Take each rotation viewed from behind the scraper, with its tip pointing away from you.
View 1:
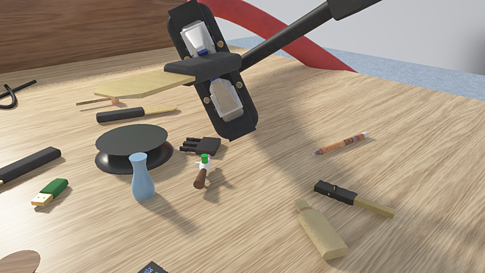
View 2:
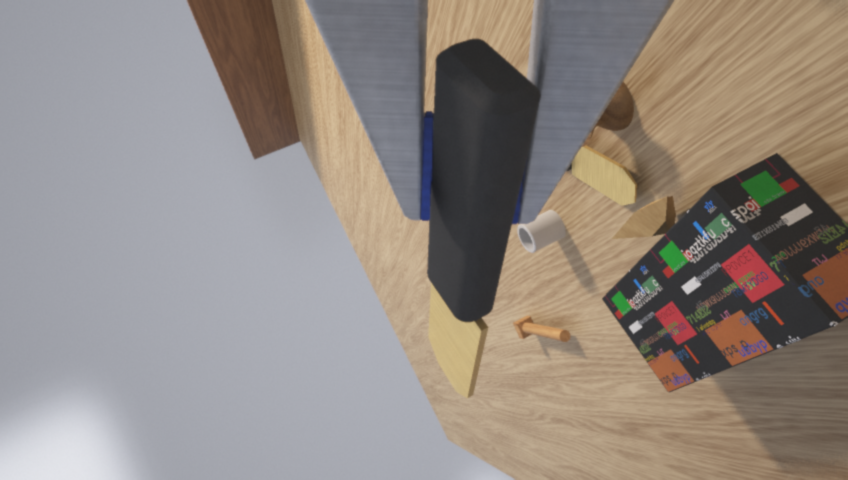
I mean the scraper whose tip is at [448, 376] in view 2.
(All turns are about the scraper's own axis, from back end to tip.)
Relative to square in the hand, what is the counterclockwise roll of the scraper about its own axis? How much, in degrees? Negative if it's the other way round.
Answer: 31
